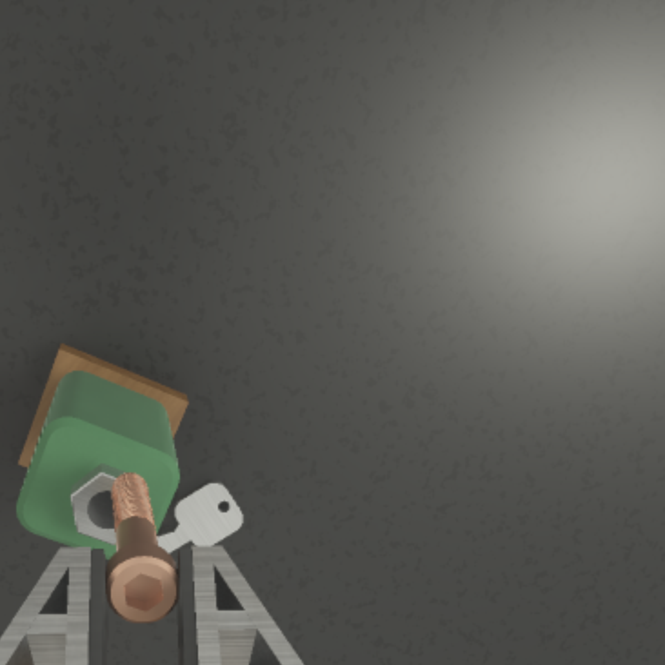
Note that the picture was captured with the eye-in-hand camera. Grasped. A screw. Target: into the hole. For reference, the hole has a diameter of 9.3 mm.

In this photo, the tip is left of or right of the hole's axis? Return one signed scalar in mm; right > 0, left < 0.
4.8
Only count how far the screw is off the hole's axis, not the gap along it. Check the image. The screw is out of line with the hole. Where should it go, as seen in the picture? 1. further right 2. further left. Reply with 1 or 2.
2
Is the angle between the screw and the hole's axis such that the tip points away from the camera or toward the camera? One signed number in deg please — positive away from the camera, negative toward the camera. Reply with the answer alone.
0
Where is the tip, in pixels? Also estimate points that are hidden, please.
(129, 488)
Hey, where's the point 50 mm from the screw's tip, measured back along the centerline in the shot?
(143, 587)
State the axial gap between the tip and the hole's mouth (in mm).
3.2 mm
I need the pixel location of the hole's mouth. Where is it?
(107, 510)
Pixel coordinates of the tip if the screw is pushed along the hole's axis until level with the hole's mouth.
(129, 484)
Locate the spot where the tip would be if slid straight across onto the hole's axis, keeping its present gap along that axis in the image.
(107, 515)
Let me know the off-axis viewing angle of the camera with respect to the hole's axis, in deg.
21 degrees
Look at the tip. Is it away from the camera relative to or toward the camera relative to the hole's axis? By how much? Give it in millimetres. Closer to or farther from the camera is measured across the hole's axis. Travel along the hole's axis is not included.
toward, 6.4 mm
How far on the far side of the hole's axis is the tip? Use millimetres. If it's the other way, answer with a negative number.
-6.4
